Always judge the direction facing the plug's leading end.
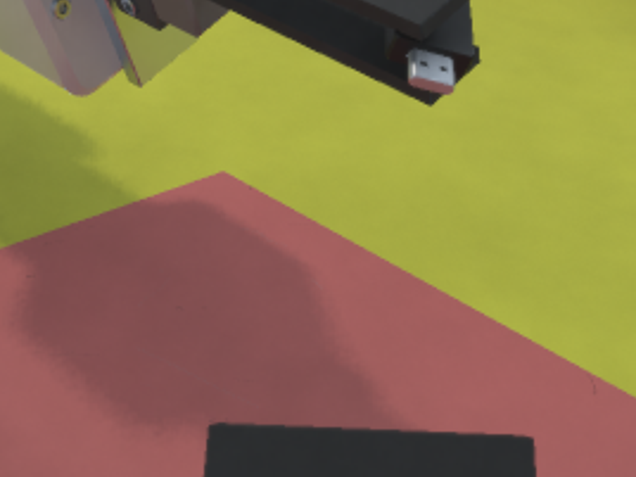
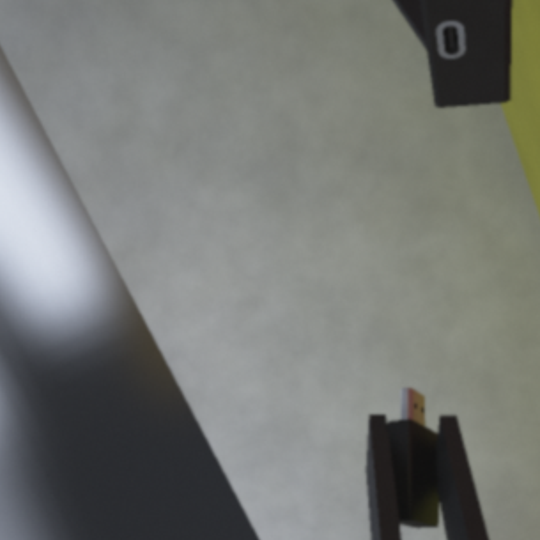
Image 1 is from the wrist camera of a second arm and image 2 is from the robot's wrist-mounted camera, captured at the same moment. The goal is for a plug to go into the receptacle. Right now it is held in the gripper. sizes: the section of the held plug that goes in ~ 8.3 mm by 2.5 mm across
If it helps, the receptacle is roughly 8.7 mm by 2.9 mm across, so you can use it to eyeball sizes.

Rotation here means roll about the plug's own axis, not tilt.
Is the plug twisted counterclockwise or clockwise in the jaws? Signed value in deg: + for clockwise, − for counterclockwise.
29
